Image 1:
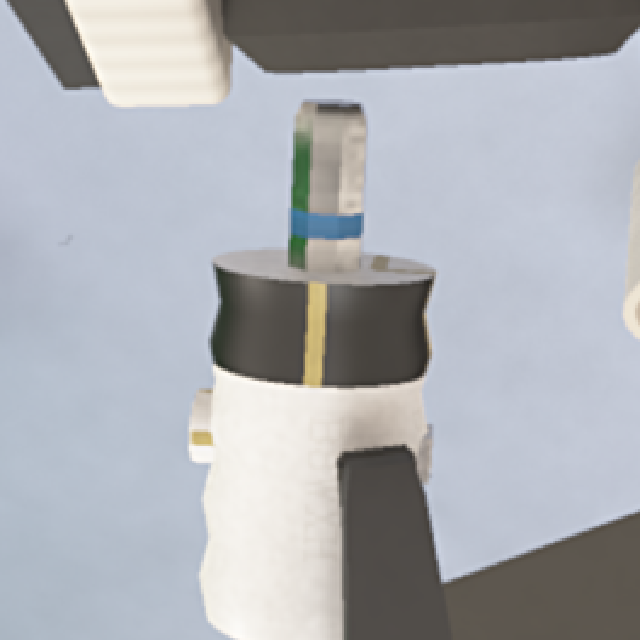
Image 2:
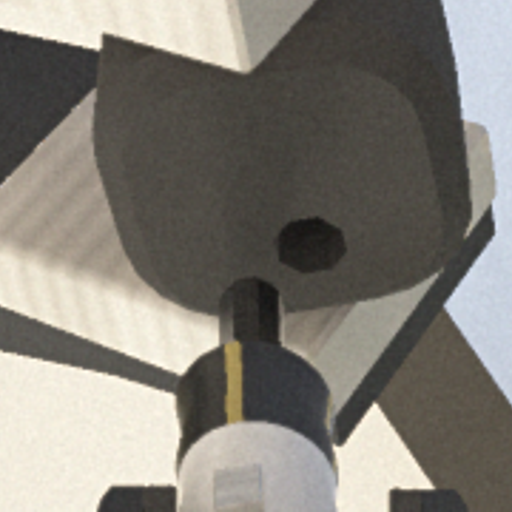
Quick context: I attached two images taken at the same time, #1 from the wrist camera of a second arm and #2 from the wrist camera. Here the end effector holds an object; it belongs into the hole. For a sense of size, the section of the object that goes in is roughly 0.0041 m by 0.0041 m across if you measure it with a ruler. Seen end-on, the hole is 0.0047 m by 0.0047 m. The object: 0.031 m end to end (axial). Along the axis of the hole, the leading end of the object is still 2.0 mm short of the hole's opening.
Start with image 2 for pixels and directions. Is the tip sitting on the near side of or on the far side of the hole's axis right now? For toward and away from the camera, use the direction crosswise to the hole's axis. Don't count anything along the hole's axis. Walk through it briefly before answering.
Image 2: tip at (250,294), hole at (310,245)
Image 1: tip at (332,101), hole at (366,62)
Let g be the gap along the axis, d the offset away from image 2's camera, and s the offset to the right in image 2
s ≈ -4.1 mm
In image 2 it looks 3.1 mm out along the axis: 0.66 g + 0.75 d + 0.01 s = 3.1
In image 1 it looks 2.1 mm out along the axis: 1.0 g - 0.04 s = 2.1
Solving: g = 1.9 mm, d = 2.5 mm
Final answer: far side
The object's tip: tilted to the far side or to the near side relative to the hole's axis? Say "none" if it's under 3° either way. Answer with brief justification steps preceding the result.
If it were straight, the object would be seen about 42° from end-on
It's seen about 48° from end-on
Its rear end leans 48 - 42 = 6° to the far side, so its tip points to the near side
Final answer: near side
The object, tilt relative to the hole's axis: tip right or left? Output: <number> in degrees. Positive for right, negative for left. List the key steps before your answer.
Tip at (250,294)
10 mm back along its center line: (255,414)
If it were straight, that would be at (249,402)
The difference has a component of 5.4 px right
At about 15.55 px/mm, that's 5.4 / 15.55 = 0.3 mm
Its rear end leans asin(0.3 / 10) = 2° that way, so its tip points left
Final answer: -2
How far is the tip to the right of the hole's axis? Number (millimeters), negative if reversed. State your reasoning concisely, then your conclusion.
Tip at (250,294), hole at (310,245)
Gap along the axis ≈ 2.0 mm
Pushed straight in, it lands at (250,274)
Its miss has a component of 60.0 px left
Scale that way ≈ 14.6 px/mm
Offset = 60.0 / 14.6 = 4.1 mm
Final answer: -4.1
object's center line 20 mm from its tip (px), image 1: (316,437)
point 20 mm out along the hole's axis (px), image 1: (385,386)
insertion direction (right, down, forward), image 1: [-0.05, -0.99, -0.13]
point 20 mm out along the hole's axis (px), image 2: (315,469)
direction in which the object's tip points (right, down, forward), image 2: [-0.03, -0.54, 0.84]
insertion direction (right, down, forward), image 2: [0.01, -0.45, 0.89]
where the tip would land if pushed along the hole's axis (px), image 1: (330,67)
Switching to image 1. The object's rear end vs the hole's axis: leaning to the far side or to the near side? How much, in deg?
1° to the far side
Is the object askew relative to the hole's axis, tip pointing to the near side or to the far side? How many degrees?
1° to the near side
